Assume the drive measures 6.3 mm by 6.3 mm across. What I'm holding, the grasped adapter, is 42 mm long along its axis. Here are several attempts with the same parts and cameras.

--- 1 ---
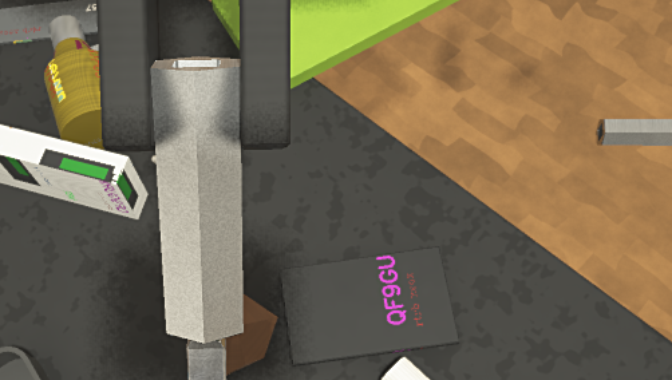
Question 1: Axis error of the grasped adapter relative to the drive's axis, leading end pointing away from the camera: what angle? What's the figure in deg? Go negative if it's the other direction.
0

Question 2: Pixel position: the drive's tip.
(206, 334)

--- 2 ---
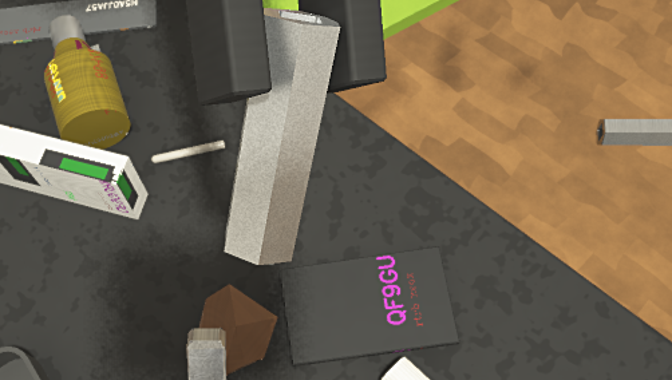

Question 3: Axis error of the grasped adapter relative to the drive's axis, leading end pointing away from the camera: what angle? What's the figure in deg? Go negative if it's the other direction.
4

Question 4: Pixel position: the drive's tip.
(206, 334)
